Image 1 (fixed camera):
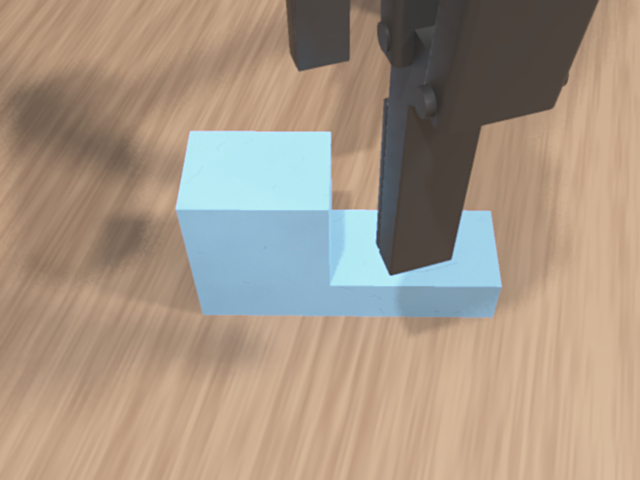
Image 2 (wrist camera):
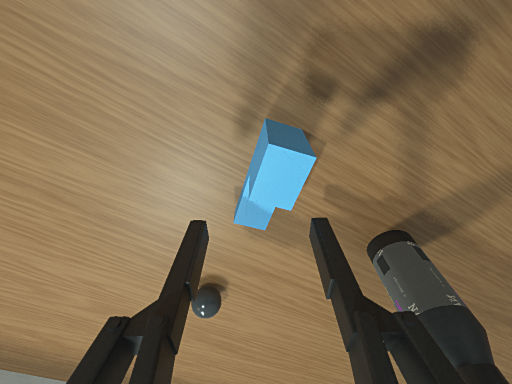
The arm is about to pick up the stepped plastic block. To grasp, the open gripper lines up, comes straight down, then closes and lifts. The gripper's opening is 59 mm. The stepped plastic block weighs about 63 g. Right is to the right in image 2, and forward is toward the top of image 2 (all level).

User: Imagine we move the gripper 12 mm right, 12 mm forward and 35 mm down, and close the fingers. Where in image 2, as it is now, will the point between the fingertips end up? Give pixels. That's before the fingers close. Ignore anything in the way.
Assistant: [276, 180]

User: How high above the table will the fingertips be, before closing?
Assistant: 27 mm

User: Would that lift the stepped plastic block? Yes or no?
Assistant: Yes
